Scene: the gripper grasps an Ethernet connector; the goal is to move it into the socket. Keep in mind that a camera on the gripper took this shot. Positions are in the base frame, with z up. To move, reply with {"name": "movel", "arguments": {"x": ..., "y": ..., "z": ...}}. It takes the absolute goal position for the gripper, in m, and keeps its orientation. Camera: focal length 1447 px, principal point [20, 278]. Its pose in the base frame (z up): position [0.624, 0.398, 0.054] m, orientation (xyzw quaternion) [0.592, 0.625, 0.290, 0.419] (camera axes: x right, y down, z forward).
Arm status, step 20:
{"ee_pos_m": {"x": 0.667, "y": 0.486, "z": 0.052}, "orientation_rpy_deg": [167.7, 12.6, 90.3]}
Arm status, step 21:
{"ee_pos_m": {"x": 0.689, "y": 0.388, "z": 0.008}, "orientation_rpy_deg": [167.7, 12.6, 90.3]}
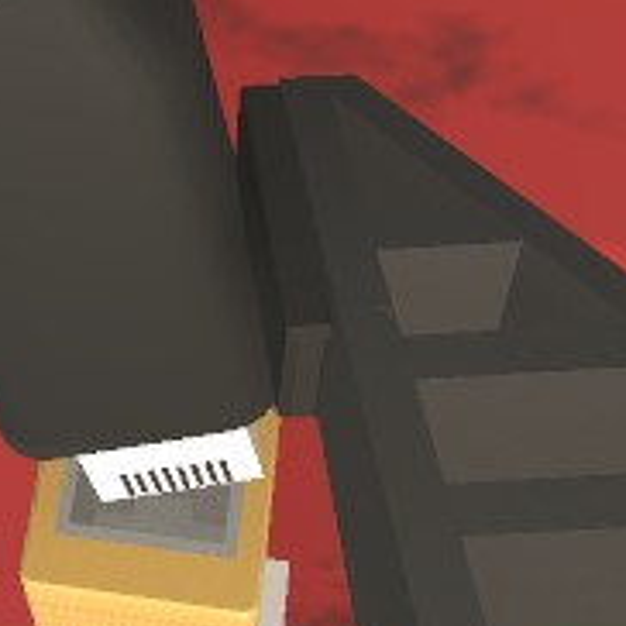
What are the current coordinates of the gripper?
{"x": 0.689, "y": 0.388, "z": 0.008}

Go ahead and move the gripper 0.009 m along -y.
{"name": "movel", "arguments": {"x": 0.689, "y": 0.379, "z": 0.008}}

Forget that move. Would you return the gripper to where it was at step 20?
{"name": "movel", "arguments": {"x": 0.667, "y": 0.486, "z": 0.052}}

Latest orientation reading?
[167.7, 12.6, 90.3]
